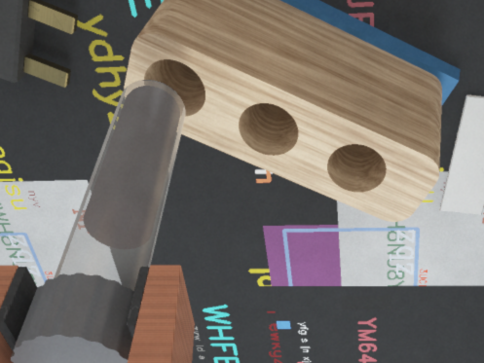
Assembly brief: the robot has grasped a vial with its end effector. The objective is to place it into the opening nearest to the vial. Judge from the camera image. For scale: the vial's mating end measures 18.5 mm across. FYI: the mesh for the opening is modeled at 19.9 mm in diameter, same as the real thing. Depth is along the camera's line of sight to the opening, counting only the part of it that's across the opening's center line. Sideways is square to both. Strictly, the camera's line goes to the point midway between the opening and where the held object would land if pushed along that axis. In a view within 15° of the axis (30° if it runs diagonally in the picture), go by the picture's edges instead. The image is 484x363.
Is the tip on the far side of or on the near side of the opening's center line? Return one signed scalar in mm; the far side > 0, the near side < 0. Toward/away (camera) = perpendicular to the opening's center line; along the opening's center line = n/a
-4.3
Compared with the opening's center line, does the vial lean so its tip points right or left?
Left
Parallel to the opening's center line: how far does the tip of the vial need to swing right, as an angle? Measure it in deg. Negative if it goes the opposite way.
8
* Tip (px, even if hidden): [153, 106]
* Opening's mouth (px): [174, 89]
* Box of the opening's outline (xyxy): [144, 59, 205, 116]
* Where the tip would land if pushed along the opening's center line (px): [172, 74]
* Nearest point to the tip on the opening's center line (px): [156, 121]
